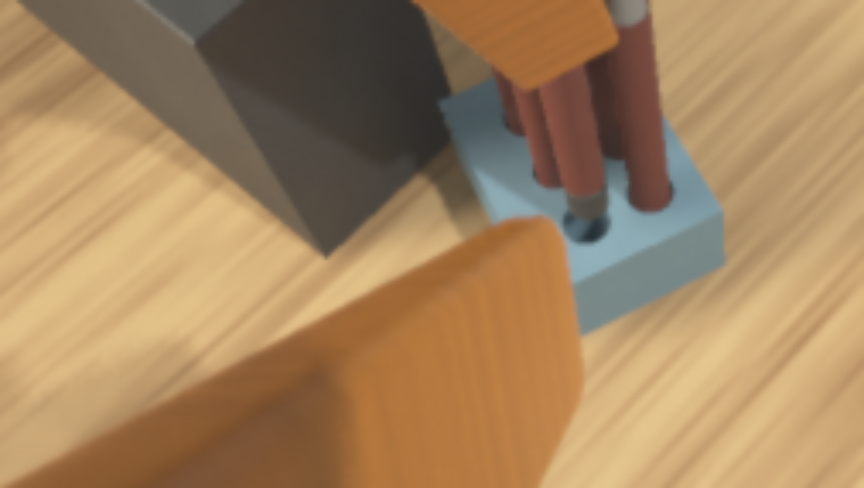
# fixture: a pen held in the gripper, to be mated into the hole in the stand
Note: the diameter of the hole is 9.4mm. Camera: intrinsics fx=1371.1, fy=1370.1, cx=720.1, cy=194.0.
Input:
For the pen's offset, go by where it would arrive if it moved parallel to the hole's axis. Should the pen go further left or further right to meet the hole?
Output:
left
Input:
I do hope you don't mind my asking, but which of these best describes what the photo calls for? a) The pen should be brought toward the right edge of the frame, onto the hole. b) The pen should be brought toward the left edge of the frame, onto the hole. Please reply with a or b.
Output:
b
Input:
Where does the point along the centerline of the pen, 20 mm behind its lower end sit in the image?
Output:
[577, 149]
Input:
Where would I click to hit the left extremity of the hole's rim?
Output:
[562, 228]
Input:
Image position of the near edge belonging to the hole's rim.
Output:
[591, 244]
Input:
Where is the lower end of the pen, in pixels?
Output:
[589, 203]
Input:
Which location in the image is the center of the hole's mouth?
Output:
[586, 222]
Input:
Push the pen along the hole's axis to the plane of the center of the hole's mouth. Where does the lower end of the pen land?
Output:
[593, 222]
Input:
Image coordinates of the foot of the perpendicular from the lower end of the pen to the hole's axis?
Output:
[582, 204]
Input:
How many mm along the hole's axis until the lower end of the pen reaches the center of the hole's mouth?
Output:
7.4 mm
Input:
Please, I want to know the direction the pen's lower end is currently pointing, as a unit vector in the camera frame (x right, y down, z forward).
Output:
[0.02, 0.48, 0.88]
